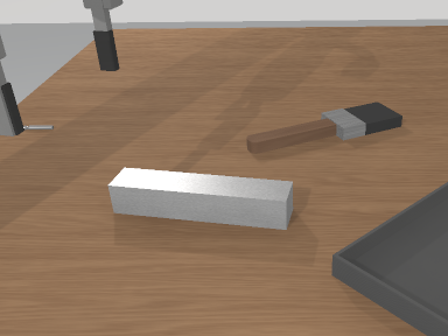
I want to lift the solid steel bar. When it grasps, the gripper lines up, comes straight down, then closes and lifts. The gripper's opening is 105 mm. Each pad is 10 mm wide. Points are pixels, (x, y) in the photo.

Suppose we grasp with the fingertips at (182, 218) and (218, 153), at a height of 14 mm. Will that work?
Yes
